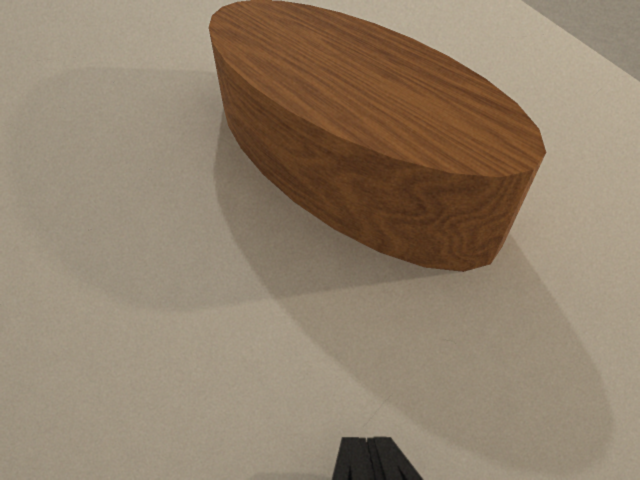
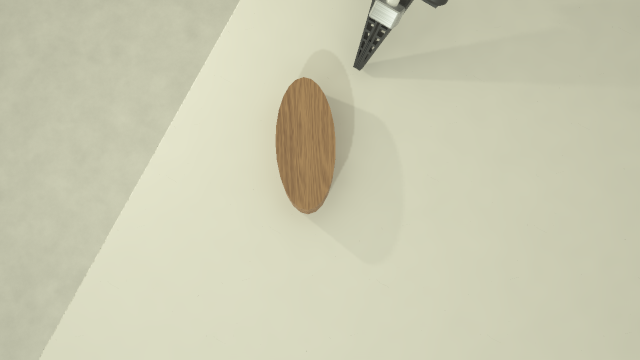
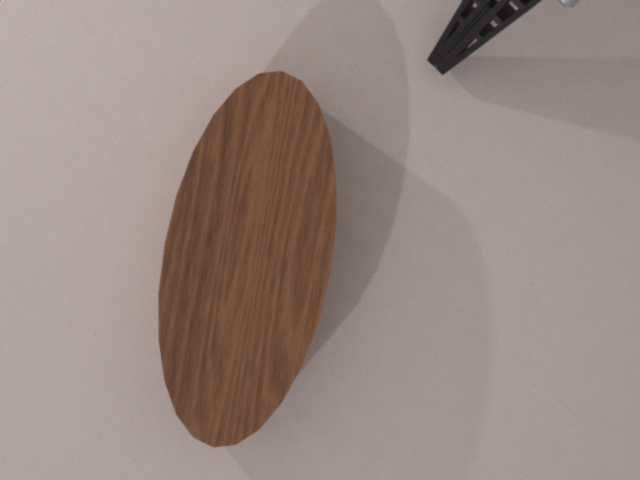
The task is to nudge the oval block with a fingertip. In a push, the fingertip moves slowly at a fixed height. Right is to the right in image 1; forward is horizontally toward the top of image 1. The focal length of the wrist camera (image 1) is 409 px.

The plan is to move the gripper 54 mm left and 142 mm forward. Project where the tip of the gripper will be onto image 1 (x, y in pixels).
(225, 125)

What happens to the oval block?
It slides along with almost no turn.

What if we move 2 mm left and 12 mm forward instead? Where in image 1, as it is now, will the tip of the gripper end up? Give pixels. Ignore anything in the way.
(354, 405)

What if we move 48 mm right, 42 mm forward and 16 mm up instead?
(541, 265)

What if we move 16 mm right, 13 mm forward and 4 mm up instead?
(431, 395)

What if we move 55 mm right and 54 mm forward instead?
(527, 270)

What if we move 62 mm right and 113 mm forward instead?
(495, 160)
